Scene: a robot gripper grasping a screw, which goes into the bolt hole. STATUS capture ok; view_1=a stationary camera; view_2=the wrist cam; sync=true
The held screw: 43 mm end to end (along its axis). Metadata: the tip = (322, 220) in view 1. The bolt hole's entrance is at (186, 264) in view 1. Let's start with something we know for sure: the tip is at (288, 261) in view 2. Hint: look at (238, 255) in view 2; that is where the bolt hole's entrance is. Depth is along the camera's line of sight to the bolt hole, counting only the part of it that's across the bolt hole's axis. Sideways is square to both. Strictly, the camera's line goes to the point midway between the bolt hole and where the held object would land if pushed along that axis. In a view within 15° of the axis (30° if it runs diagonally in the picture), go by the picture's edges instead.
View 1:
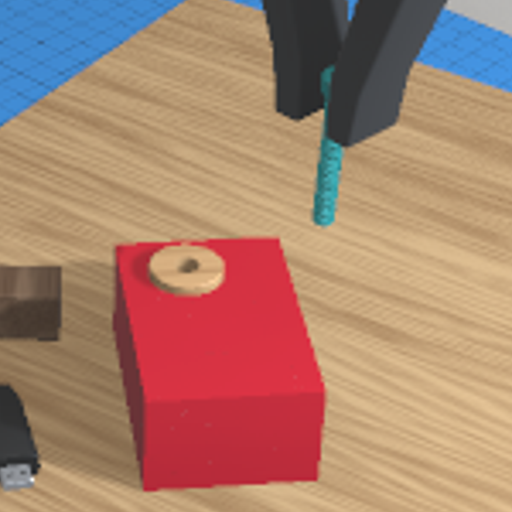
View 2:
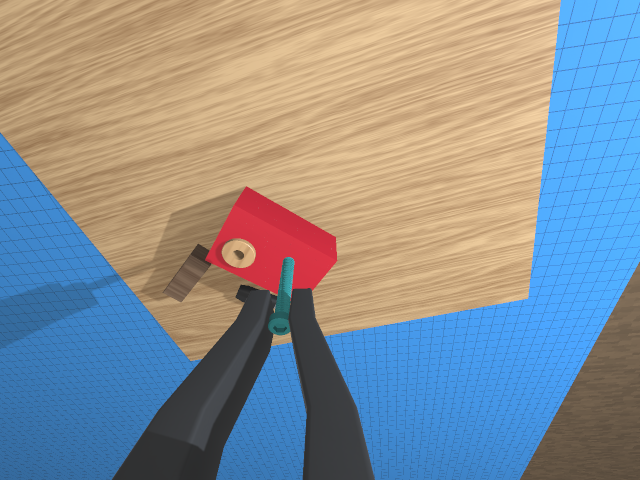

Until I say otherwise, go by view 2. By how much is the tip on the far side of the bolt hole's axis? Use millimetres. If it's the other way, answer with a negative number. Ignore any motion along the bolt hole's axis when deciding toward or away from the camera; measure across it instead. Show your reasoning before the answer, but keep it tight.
View 2: tip at (288, 261), bolt hole at (238, 255)
View 1: tip at (322, 220), bolt hole at (186, 264)
Let g be the gap along the axis, d the offset away from view 2's camera, and s the offset to the right in view 2
s ≈ 27.3 mm
In view 2 it looks -6.8 mm out along the axis: 0.62 g + 0.78 d - 0.1 s = -6.8
In view 1 it looks 12.9 mm out along the axis: 0.82 g - 0.2 d - 0.53 s = 12.9
Solving: g = 26.9 mm, d = -26.6 mm
Final answer: -26.6
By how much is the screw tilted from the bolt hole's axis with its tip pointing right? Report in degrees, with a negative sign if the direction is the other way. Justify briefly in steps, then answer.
Tip at (288, 261)
30 mm back along its center line: (283, 303)
If it were straight, that would be at (280, 303)
The difference has a component of 2.3 px right
At about 2.38 px/mm, that's 2.3 / 2.38 = 1.0 mm
Its tail end leans asin(1.0 / 30) = 2° that way, so its tip points left
Final answer: -2
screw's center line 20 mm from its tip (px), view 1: (330, 154)
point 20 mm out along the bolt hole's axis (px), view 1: (189, 202)
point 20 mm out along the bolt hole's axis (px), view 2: (228, 275)
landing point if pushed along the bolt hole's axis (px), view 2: (293, 234)
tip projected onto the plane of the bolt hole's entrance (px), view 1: (315, 304)
